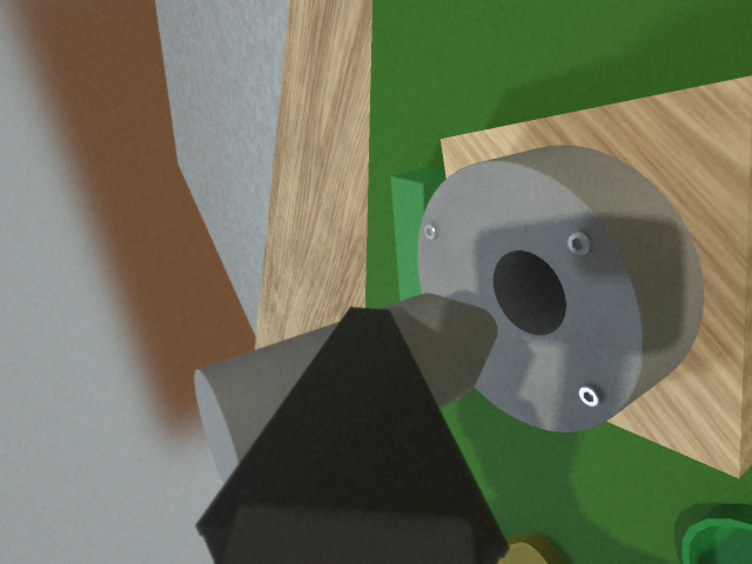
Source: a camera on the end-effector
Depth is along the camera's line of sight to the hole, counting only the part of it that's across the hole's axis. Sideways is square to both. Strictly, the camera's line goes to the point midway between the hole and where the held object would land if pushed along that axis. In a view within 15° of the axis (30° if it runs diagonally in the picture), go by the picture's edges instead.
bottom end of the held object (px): (482, 326)
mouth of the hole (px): (526, 293)
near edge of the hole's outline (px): (558, 277)
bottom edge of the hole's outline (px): (548, 334)
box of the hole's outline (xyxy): [493, 250, 566, 335]
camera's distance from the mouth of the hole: 14.6 cm
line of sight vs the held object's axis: 47 degrees
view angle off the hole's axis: 46 degrees
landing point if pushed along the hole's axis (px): (541, 297)
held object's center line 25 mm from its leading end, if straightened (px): (410, 360)
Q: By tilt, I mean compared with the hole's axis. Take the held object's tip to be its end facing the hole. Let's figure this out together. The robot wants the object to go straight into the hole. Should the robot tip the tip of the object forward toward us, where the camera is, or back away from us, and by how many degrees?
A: Forward toward us, 6 degrees.
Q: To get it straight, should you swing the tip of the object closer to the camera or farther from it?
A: closer
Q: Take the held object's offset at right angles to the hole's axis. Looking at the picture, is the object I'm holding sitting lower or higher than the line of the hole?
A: lower
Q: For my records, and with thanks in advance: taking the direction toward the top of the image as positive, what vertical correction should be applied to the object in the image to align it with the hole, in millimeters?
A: +3.1 mm
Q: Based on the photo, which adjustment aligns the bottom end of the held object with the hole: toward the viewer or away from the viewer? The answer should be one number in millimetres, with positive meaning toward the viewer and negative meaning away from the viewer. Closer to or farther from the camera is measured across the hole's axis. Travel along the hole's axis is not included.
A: -4.6
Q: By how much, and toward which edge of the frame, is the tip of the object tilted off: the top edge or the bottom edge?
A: 2° toward the bottom edge
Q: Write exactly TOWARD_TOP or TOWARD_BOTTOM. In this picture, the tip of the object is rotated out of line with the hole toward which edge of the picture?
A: TOWARD_BOTTOM
